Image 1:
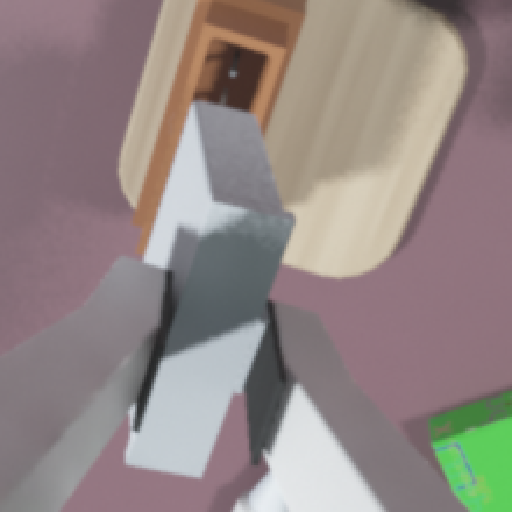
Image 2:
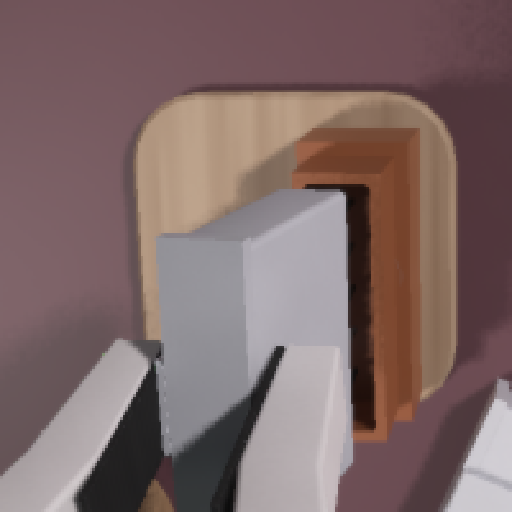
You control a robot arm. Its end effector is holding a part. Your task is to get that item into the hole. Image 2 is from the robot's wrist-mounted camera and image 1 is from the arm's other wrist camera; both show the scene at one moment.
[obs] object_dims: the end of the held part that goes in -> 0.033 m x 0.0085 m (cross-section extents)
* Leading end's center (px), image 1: (188, 222)
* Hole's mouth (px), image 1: (207, 155)
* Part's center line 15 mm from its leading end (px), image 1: (196, 280)
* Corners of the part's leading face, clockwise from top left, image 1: (192, 98), (258, 114), (185, 333), (124, 320)
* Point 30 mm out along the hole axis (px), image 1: (186, 247)
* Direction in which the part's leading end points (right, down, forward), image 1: [-0.08, -0.52, 0.85]
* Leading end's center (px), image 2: (315, 329)
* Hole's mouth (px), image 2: (339, 311)
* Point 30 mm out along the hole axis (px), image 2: (292, 389)
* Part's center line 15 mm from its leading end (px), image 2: (266, 369)
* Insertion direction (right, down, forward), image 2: [-0.02, -0.27, 0.96]
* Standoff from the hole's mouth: 17 mm
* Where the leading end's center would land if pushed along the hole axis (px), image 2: (339, 290)
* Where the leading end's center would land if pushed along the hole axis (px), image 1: (200, 172)
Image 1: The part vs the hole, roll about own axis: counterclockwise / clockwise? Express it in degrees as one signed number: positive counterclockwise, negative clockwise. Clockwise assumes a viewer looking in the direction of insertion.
0
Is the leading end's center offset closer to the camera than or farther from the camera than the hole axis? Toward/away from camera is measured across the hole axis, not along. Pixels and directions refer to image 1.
Farther
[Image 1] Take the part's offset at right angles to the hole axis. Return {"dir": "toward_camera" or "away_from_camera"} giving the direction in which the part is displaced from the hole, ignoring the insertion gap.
{"dir": "away_from_camera"}
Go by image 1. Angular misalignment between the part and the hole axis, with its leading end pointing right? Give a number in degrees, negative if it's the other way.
-10
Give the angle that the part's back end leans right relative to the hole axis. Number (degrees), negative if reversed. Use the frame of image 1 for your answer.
10
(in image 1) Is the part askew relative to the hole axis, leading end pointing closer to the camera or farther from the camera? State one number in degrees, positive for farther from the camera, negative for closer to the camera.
-1
